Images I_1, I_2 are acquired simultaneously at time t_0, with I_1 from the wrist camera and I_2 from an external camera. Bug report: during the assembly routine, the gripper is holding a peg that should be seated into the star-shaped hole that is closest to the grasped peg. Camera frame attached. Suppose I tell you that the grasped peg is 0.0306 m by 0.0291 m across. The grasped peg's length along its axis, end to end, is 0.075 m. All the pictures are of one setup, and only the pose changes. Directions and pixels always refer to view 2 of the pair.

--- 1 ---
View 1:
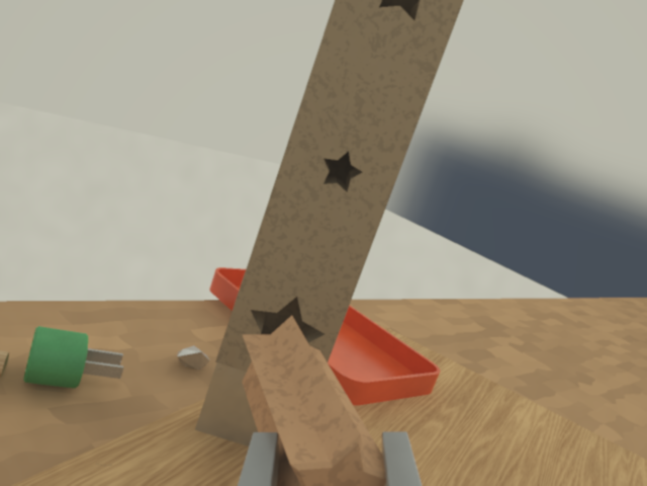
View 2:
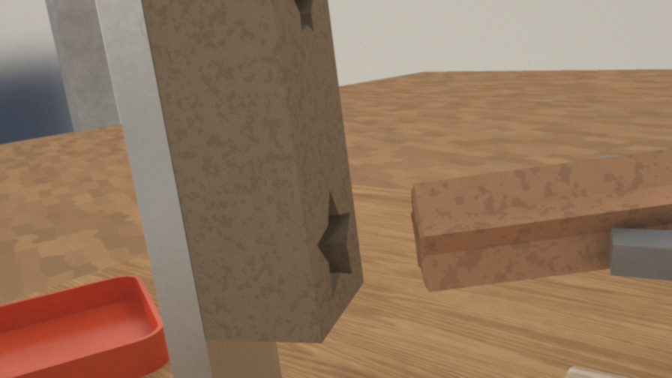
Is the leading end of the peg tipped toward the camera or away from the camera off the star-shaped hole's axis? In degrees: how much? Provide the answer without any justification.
Toward, 16 degrees
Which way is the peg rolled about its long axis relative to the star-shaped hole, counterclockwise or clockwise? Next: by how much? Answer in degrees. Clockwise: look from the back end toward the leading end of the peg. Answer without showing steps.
Clockwise, 1 degree
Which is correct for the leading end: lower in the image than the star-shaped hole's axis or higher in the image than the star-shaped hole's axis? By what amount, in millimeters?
Higher, 1 mm
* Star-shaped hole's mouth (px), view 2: (336, 243)
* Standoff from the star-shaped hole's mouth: 25 mm

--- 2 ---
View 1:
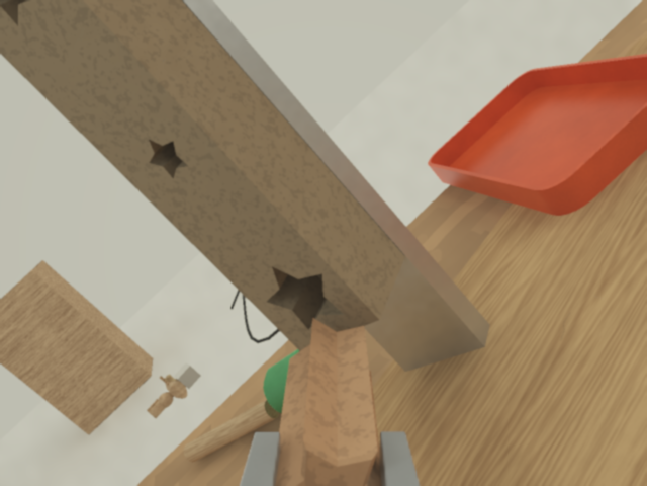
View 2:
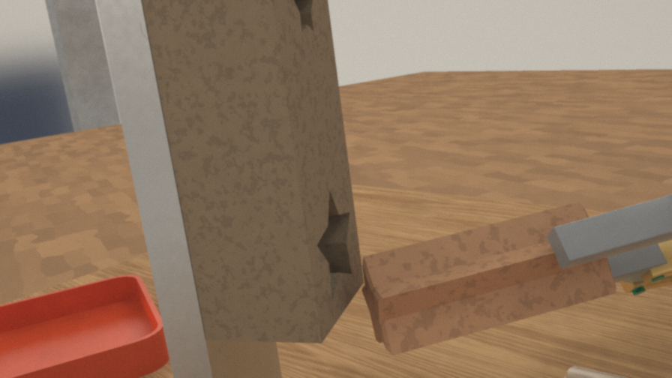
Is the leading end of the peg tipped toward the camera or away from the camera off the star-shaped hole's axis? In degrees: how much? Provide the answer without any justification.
Toward, 26 degrees
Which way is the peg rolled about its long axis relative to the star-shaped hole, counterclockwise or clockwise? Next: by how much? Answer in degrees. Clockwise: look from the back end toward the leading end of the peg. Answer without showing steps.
Clockwise, 13 degrees
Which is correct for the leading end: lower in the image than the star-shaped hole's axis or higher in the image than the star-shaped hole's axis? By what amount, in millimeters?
Lower, 20 mm
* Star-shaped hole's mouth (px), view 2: (336, 243)
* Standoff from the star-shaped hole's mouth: 9 mm

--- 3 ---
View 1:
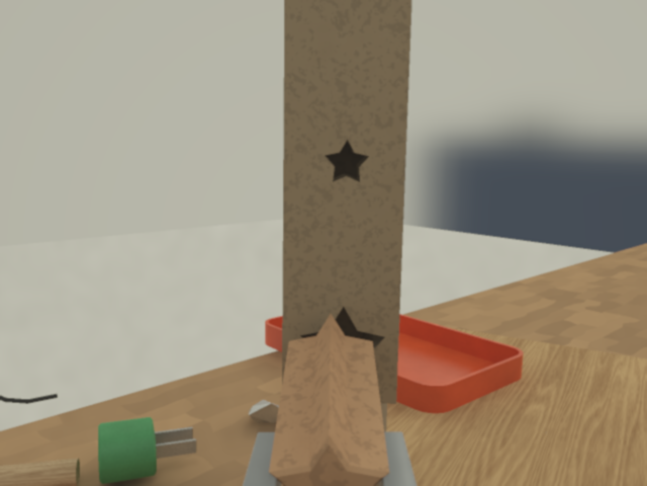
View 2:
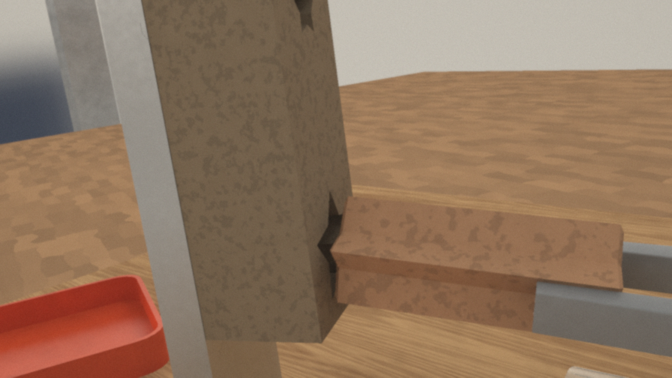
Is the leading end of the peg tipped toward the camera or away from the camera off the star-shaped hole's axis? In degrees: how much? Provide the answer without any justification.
Toward, 3 degrees
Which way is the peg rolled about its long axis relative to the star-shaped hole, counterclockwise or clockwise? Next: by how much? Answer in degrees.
Counterclockwise, 1 degree
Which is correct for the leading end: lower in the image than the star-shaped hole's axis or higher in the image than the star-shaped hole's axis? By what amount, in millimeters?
Lower, 1 mm
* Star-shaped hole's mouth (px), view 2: (336, 243)
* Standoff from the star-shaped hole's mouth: 4 mm
